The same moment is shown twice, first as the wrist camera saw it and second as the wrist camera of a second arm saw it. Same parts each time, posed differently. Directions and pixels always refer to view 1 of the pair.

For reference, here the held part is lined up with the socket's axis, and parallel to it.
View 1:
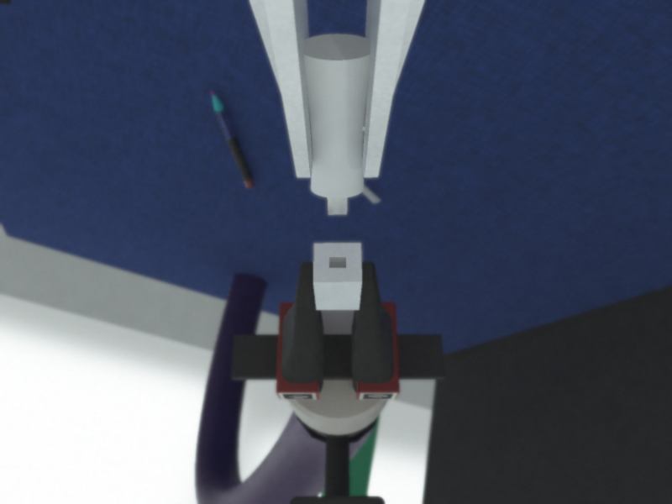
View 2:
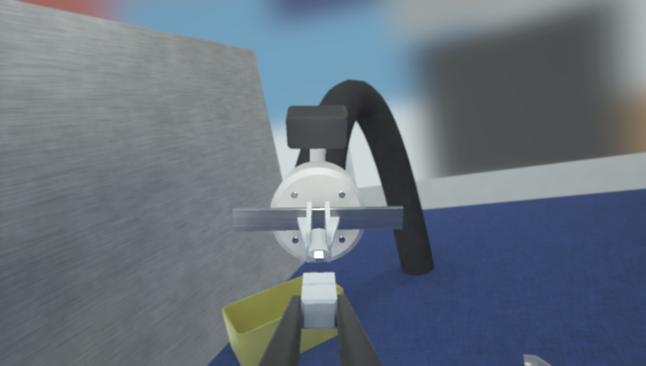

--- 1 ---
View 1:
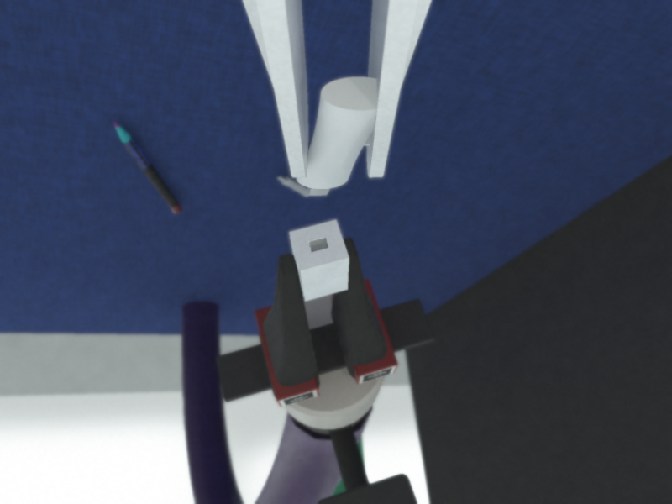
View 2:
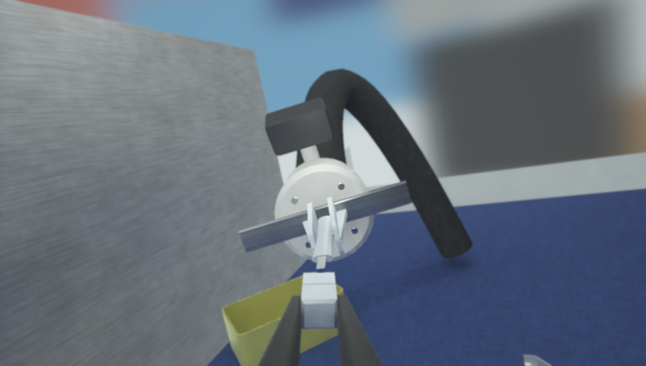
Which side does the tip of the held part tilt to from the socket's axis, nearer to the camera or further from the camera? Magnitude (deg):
15° further
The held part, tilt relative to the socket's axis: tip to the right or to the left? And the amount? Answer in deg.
8° left
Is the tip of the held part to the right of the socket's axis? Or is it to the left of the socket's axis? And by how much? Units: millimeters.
0.5 mm right
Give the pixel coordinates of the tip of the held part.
[316, 190]
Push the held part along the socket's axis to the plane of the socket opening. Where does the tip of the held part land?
[319, 234]
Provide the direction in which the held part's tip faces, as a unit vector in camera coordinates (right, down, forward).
[-0.16, 0.17, 0.97]

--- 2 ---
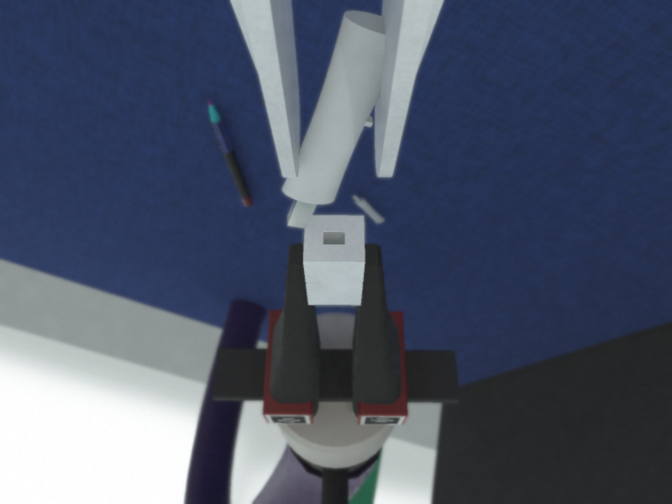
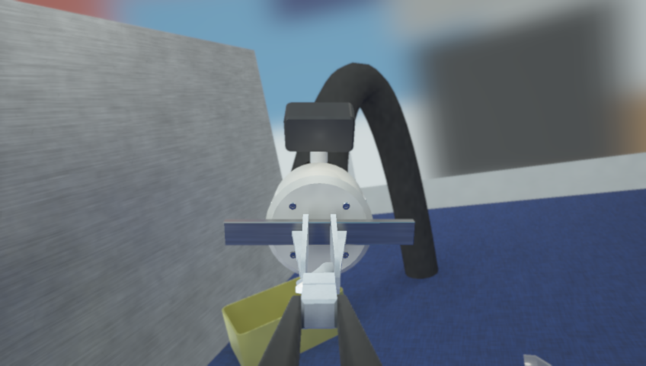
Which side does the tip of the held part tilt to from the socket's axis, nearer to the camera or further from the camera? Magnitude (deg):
8° nearer
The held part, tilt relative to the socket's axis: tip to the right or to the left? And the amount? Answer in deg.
19° left
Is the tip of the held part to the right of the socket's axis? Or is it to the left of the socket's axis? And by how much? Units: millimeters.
7.6 mm left
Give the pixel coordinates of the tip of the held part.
[296, 222]
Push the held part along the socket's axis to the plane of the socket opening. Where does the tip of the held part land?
[297, 226]
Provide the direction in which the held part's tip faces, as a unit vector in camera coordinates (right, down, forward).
[-0.31, 0.58, 0.75]

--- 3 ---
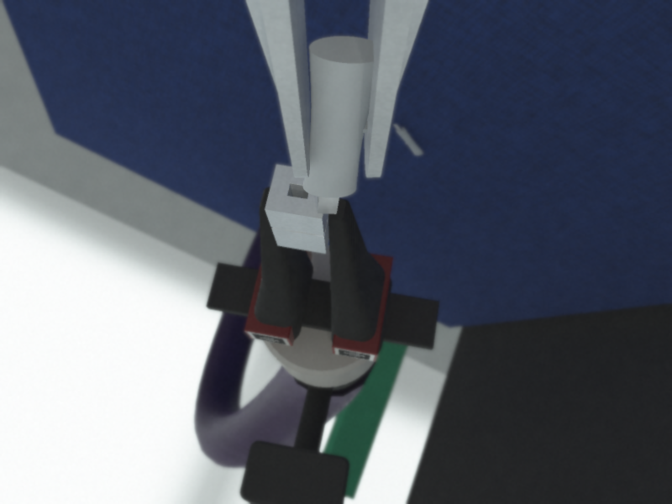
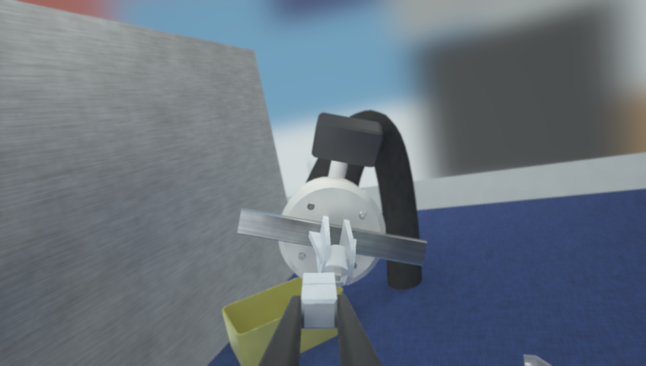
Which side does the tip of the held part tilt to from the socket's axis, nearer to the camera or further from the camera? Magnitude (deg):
3° nearer
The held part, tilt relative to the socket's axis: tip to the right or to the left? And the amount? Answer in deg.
6° left
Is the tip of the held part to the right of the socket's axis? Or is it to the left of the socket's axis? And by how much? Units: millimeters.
5.5 mm right
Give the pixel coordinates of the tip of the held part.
[326, 208]
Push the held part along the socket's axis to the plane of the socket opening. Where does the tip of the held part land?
[327, 209]
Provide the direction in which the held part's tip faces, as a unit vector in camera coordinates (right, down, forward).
[-0.08, 0.40, 0.91]

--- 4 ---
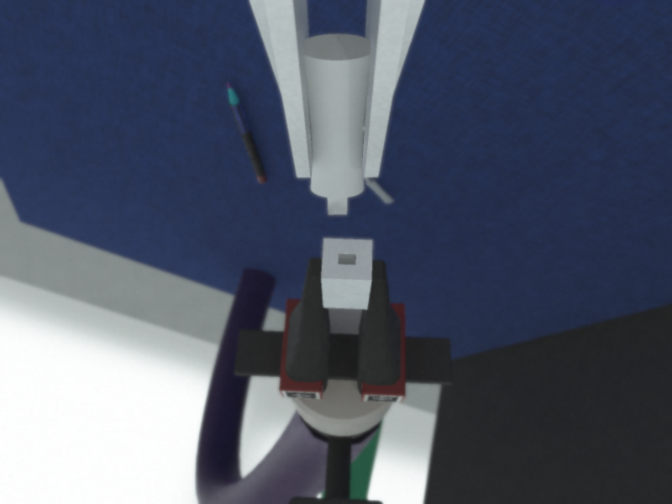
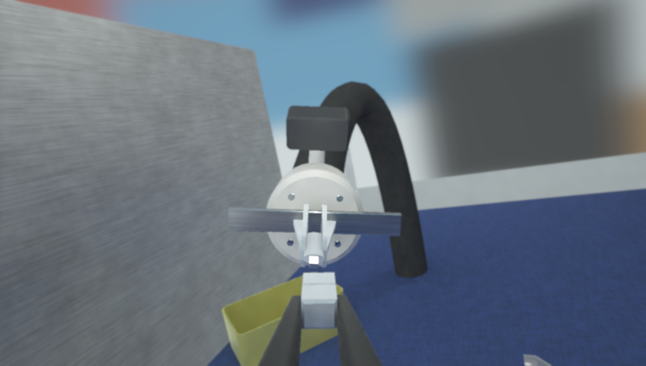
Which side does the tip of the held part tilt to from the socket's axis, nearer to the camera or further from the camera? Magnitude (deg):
0°
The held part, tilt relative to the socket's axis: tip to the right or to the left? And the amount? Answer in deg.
0°
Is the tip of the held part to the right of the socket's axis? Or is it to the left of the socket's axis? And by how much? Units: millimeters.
2.5 mm left
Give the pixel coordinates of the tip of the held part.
[337, 209]
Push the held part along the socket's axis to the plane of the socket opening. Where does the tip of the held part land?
[337, 254]
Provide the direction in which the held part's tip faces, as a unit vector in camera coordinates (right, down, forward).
[0.00, 0.41, 0.91]
